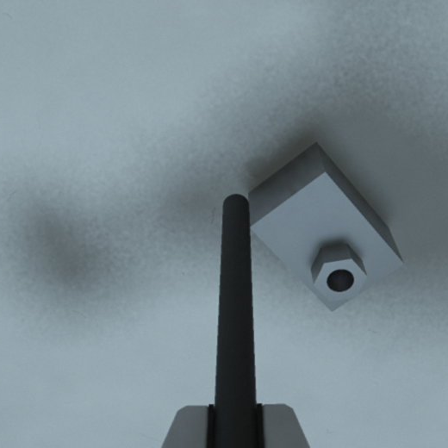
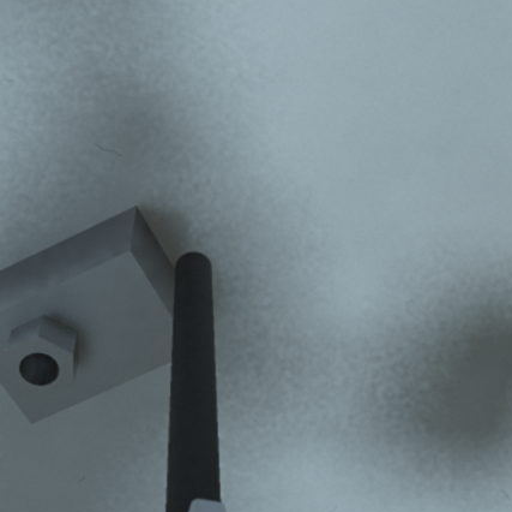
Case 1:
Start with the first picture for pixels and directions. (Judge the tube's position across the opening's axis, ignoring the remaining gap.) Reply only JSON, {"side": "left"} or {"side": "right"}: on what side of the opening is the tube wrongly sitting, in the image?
{"side": "left"}
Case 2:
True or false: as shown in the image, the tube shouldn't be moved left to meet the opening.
True
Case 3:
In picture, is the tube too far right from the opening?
No
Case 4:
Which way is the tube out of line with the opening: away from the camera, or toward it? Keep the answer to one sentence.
It is out of line toward the camera.
